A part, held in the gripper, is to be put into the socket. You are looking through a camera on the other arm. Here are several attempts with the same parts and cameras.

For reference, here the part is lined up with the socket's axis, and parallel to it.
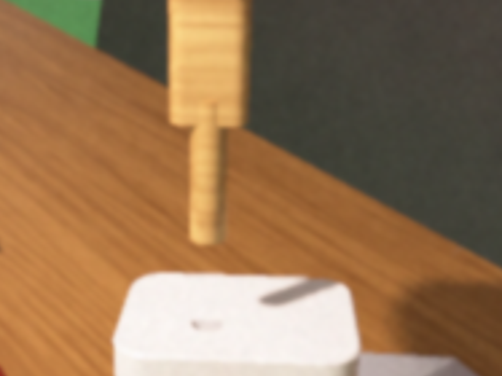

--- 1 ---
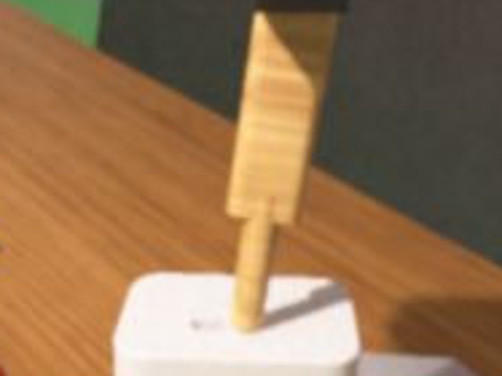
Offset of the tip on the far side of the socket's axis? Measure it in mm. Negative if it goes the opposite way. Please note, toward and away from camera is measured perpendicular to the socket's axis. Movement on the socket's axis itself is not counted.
-0.9
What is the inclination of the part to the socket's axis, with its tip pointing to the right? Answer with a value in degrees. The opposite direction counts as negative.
-7
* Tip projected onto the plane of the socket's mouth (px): [245, 327]
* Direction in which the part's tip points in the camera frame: [-0.14, 0.91, 0.39]
